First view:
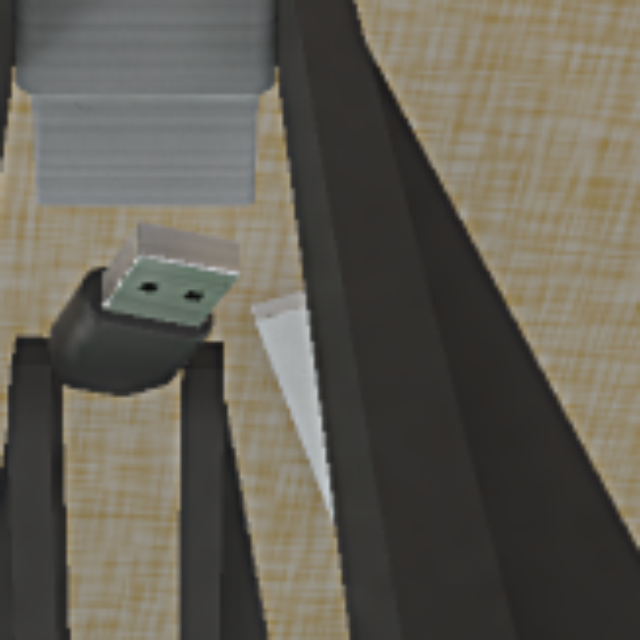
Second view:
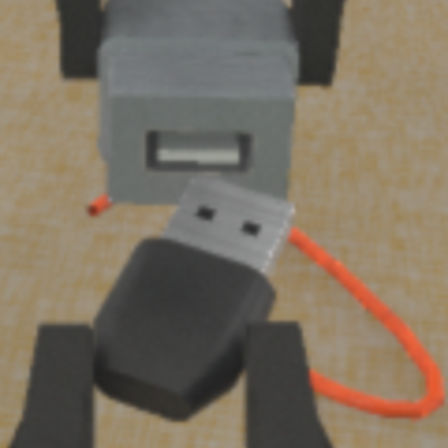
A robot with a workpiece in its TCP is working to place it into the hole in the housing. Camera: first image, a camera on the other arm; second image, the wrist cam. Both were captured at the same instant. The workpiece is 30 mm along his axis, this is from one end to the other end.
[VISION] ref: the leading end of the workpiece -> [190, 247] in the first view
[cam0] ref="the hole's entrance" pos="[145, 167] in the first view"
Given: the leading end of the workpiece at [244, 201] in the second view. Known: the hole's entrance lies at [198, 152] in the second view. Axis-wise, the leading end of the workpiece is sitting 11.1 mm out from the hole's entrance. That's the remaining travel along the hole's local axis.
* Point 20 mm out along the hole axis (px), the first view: [145, 317]
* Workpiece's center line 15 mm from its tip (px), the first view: [140, 314]
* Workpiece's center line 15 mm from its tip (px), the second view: [195, 293]
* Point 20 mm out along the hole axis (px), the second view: [202, 229]
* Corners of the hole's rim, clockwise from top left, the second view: [146, 130], [253, 133], [250, 173], [145, 170]
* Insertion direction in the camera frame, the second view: [0.01, -0.55, 0.84]
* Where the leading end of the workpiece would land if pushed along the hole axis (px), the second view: [239, 159]
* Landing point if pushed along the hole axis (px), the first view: [192, 162]
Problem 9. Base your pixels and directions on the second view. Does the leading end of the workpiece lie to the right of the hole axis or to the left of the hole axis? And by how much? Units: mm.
4.8 mm right
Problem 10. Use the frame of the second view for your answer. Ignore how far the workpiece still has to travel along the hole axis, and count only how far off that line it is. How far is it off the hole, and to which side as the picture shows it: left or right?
4.8 mm to the right
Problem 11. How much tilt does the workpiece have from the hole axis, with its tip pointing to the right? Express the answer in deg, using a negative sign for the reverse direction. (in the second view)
24
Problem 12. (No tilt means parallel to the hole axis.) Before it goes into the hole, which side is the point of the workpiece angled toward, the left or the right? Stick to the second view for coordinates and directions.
It's angled toward the right.
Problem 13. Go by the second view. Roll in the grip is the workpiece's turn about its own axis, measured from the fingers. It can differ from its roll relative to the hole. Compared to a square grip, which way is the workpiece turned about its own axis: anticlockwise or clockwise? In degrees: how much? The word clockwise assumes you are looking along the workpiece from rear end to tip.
3 degrees clockwise
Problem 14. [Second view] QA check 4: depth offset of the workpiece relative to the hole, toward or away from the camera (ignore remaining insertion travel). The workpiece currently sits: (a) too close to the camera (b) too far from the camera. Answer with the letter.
b
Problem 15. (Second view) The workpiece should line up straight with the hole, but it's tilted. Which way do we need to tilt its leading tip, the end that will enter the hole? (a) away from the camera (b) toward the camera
a
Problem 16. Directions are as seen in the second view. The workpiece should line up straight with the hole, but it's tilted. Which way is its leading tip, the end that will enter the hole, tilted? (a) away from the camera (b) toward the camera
b
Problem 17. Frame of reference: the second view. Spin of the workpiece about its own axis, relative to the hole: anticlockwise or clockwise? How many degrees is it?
5 degrees clockwise
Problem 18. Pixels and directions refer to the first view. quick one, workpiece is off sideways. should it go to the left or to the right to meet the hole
to the left
